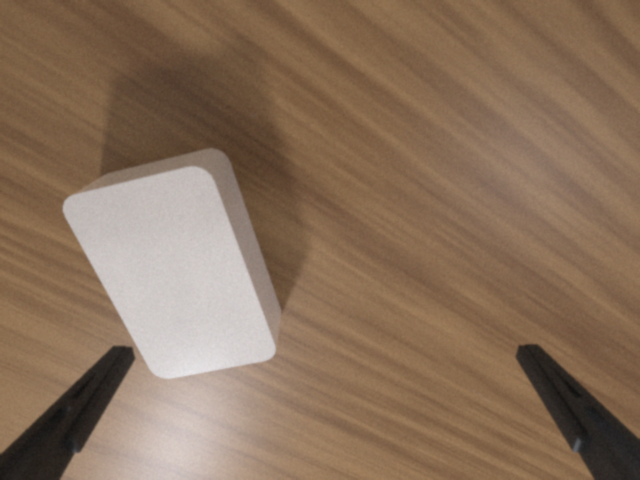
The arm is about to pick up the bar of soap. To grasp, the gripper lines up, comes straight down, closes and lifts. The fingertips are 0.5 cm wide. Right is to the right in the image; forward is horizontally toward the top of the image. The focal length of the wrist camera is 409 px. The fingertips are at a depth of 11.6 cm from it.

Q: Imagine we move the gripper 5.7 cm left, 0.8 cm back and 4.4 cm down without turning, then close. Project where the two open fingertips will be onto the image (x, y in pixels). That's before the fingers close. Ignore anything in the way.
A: [38, 290] and [315, 288]

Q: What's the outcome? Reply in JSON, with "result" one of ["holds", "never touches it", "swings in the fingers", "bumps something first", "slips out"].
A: {"result": "never touches it"}
